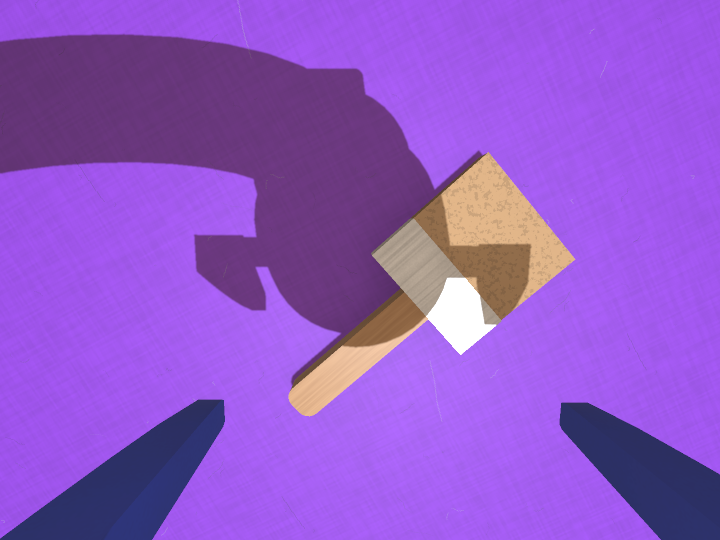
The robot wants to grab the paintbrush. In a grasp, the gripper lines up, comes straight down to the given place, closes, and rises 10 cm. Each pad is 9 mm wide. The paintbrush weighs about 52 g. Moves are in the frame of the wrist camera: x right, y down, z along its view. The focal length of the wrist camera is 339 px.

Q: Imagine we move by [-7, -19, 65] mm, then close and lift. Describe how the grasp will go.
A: A finger hits the paintbrush on the way in.
